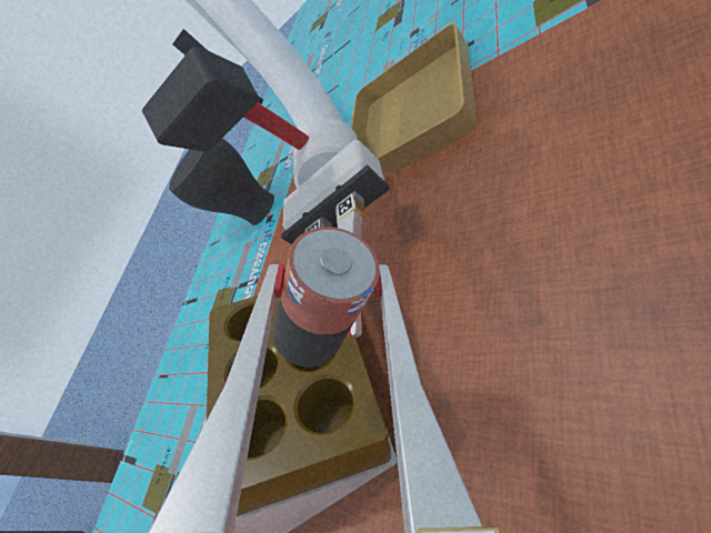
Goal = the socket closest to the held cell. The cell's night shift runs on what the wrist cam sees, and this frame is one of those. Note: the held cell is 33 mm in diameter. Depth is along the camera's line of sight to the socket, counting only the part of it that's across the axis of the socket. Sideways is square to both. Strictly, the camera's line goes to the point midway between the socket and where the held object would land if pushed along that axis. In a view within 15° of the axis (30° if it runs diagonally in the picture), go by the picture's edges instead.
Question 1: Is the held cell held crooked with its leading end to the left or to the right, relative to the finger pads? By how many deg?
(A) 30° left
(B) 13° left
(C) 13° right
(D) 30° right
B
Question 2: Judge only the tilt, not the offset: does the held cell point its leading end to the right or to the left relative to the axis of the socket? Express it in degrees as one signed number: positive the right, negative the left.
-17
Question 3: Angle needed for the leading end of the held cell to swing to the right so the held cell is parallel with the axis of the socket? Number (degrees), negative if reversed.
17
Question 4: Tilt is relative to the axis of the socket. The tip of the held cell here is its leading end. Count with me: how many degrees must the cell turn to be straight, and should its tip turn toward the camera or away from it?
20 degrees, toward the camera.
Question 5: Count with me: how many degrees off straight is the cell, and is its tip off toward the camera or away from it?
20 degrees, away from the camera.
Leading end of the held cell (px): (307, 334)
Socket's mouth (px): (324, 402)
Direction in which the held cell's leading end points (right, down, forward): [-0.26, 0.56, 0.78]
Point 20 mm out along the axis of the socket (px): (317, 386)
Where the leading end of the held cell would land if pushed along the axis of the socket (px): (333, 398)
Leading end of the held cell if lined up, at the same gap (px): (296, 338)
